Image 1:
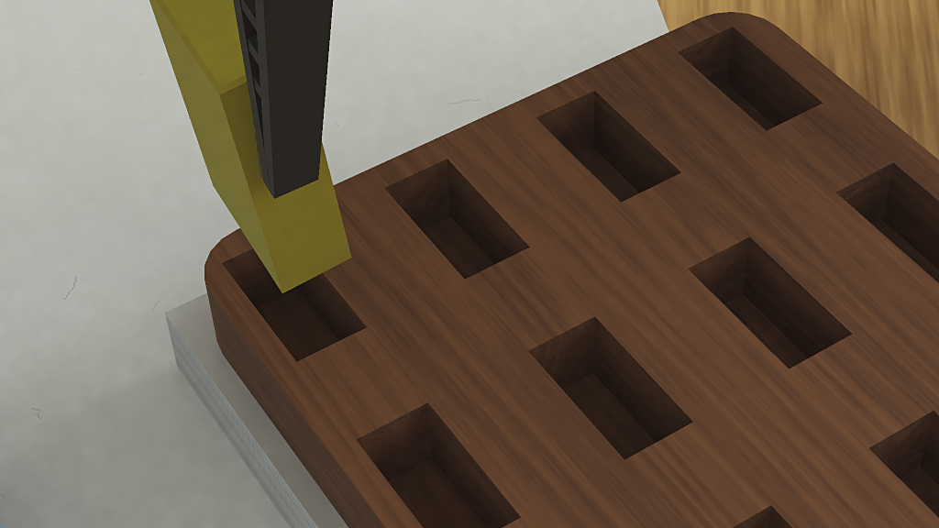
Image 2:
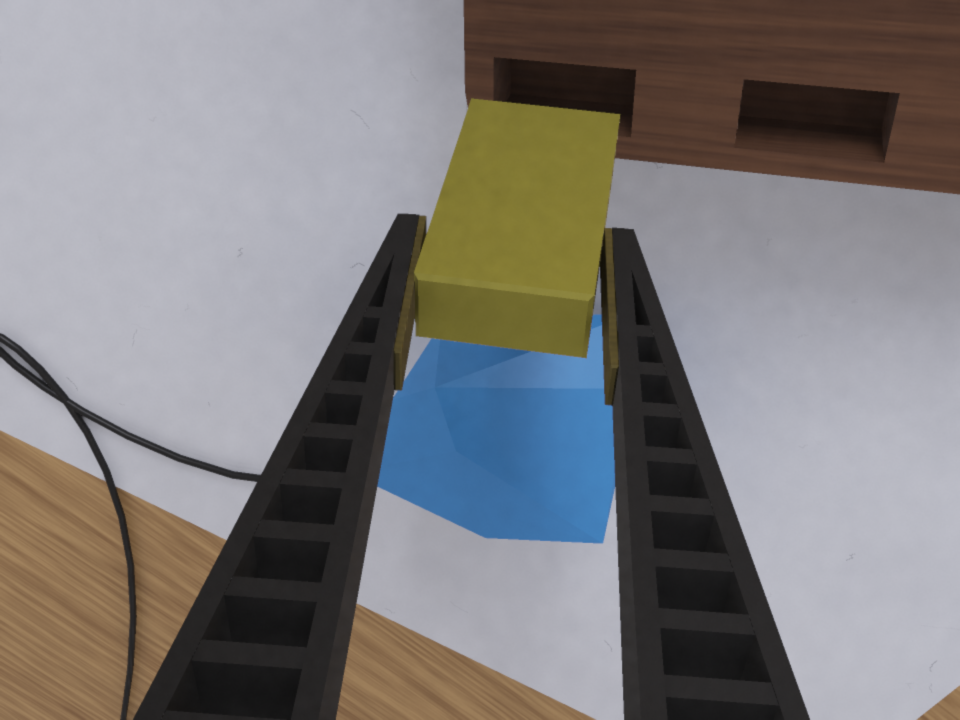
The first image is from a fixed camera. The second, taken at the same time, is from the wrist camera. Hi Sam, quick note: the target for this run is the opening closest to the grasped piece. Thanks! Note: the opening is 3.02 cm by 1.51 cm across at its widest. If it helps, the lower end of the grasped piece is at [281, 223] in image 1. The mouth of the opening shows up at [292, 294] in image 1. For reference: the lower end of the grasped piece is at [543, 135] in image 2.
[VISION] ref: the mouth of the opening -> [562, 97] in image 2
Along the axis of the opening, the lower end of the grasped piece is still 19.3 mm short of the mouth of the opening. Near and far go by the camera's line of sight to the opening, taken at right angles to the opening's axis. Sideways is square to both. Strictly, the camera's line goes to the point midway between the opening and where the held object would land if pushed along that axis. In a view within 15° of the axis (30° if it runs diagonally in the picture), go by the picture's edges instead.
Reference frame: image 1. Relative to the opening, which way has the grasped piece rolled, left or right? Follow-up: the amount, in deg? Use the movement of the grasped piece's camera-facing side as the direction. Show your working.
Across its tip, its midline runs from [251, 238] to [311, 208]
Matched to the opening, that would run from [252, 240] to [310, 207]
So it's rolled about 3° left
So: left, 3°
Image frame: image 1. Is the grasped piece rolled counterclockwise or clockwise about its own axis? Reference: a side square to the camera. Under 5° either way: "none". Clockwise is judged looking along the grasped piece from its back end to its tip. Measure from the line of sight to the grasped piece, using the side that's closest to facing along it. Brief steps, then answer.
Across its tip, its midline runs from [251, 238] to [311, 208]
Square to the camera, that would run from [249, 233] to [314, 213]
So it's rolled about 13° counterclockwise
So: counterclockwise
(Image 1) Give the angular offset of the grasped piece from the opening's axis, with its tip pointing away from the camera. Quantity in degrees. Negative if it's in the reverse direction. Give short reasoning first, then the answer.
Tip at [281, 223]
50 mm back along its center line: [226, 39]
If it were straight, that would be at [249, 9]
The difference has a component of 24.0 px towards the camera
At about 3.9 px/mm, that's 24.0 / 3.9 = 6.2 mm
Its back end leans asin(6.2 / 50) = 7° that way, so its tip points away from the camera
So: 7
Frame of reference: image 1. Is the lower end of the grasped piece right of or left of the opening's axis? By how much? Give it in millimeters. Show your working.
Tip at [281, 223], opening at [292, 294]
Gap along the axis ≈ 19.3 mm
Pushed straight in, it lands at [292, 294]
Its miss has a component of 0.3 px left
Scale that way ≈ 5.26 px/mm
Offset = 0.3 / 5.26 = 0.1 mm
So: left, 0.1 mm
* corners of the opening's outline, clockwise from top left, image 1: [221, 263], [289, 231], [366, 327], [296, 361]
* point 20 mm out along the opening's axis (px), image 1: [281, 221]
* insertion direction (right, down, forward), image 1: [0.03, 0.68, 0.73]
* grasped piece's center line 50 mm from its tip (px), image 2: [506, 296]
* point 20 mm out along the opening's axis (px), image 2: [543, 136]
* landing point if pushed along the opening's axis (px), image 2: [561, 97]
